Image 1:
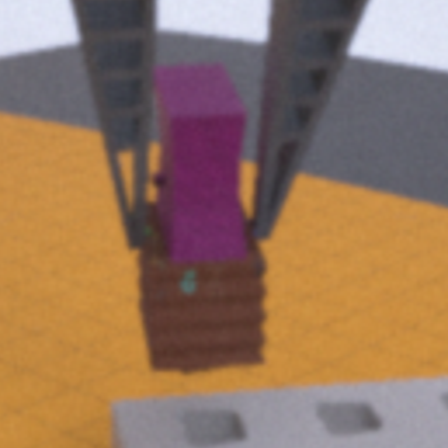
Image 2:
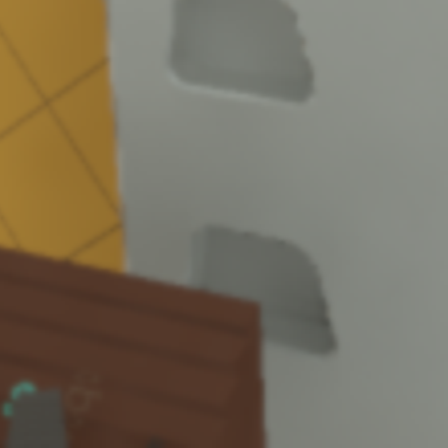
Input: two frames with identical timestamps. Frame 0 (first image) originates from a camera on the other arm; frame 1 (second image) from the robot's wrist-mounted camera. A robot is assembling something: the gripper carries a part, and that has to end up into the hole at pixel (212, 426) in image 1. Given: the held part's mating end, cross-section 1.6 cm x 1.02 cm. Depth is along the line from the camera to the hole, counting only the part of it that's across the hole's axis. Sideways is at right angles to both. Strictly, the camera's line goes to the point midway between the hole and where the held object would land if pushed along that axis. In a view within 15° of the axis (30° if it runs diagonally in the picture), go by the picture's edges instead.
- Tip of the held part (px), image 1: (199, 355)
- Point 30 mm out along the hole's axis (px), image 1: (212, 288)
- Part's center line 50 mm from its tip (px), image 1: (197, 128)
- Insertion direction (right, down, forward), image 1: [0.01, 0.88, 0.47]
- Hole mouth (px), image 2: (255, 289)
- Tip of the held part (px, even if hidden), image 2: (137, 339)
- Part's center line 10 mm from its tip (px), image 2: (110, 407)
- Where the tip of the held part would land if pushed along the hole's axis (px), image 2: (175, 276)
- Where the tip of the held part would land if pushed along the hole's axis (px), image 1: (200, 406)
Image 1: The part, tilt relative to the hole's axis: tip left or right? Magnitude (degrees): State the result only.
0°
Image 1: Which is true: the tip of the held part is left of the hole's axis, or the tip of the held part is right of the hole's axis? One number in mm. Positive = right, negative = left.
-3
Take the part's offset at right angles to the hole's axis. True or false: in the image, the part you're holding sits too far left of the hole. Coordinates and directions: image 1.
True
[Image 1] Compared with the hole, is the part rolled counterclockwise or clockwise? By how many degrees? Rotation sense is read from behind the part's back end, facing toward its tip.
Clockwise, 3°
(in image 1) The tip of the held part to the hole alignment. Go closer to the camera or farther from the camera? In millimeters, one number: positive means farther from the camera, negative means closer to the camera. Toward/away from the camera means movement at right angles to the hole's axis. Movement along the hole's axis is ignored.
-10
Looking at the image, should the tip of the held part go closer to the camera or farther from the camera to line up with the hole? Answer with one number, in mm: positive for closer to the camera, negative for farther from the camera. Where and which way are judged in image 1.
+10
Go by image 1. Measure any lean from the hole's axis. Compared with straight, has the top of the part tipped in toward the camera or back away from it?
It has tipped 7 degrees in toward the camera.
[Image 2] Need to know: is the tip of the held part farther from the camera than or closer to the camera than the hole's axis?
Farther
